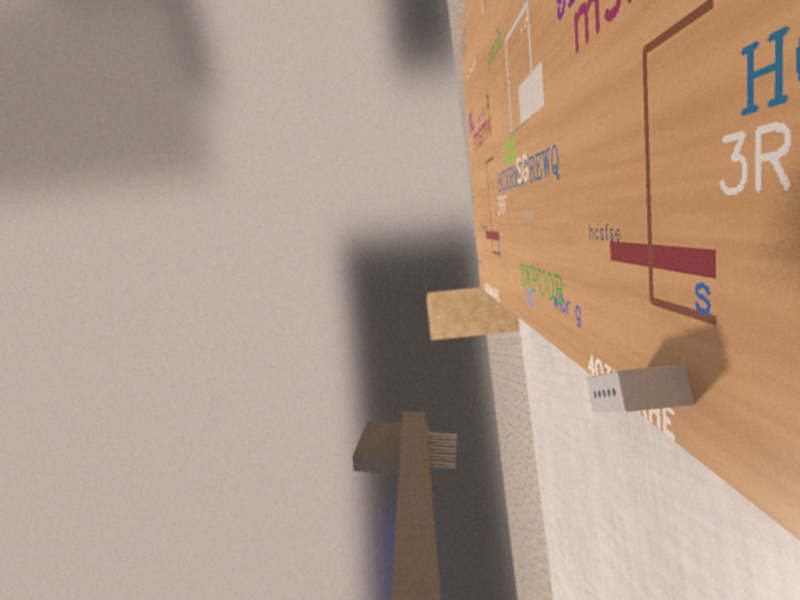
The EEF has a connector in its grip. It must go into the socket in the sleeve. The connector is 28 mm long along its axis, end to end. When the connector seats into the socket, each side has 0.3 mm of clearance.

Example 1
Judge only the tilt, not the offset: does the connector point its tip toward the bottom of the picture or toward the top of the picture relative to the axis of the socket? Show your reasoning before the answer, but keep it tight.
Tip at [456, 450]
20 mm back along its center line: [386, 446]
If it were straight, that would be at [385, 457]
The difference has a component of 10.9 px toward the top of the picture
At about 3.67 px/mm, that's 10.9 / 3.67 = 3.0 mm
Its rear end leans asin(3.0 / 20) = 9° that way, so its tip points toward the bottom of the picture
So: down
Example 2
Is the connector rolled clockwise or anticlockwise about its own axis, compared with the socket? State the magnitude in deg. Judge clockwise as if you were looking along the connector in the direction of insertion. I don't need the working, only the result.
clockwise, 30 degrees
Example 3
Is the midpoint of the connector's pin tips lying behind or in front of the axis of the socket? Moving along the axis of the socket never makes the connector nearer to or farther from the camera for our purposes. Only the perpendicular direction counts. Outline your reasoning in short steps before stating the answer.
Tip at [456, 450], socket at [603, 393]
Gap along the axis ≈ 41.4 mm
Pushed straight in, it lands at [601, 435]
Its miss has a component of 10.7 px away from the viewer
Scale that way ≈ 1.29 px/mm
Offset = 10.7 / 1.29 = 8.3 mm
So: behind
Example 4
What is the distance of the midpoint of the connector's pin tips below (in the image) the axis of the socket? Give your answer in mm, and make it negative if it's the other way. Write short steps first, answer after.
Tip at [456, 450], socket at [603, 393]
Gap along the axis ≈ 41.4 mm
Pushed straight in, it lands at [601, 435]
Its miss has a component of 42.1 px toward the bottom of the picture
Scale that way ≈ 3.76 px/mm
Offset = 42.1 / 3.76 = 11.2 mm
So: 11.2
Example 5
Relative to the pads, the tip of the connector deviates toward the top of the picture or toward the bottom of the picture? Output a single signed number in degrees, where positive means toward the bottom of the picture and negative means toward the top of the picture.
-1
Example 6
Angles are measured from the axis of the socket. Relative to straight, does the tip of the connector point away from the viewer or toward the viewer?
toward
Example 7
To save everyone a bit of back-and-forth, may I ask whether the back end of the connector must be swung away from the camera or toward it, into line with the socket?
Toward
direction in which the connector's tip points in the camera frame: [0.99, 0.01, -0.15]
